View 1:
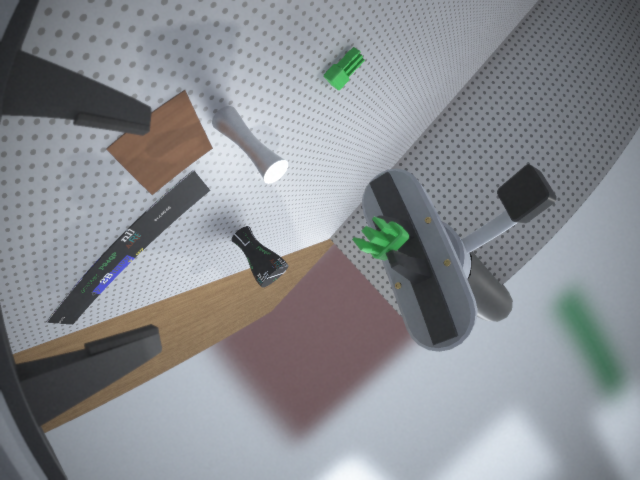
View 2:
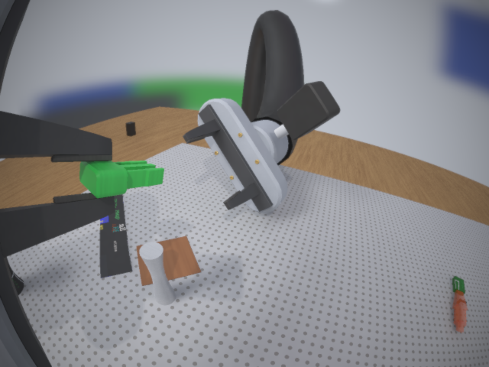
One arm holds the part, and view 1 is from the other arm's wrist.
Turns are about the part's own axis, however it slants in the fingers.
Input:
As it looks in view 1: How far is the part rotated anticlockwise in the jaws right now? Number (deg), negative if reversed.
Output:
17.8
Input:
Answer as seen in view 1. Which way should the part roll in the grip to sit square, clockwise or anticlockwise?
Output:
clockwise
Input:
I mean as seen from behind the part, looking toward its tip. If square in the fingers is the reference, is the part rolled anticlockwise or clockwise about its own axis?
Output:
clockwise
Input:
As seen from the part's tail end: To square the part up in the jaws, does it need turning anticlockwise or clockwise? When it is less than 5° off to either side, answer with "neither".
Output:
anticlockwise
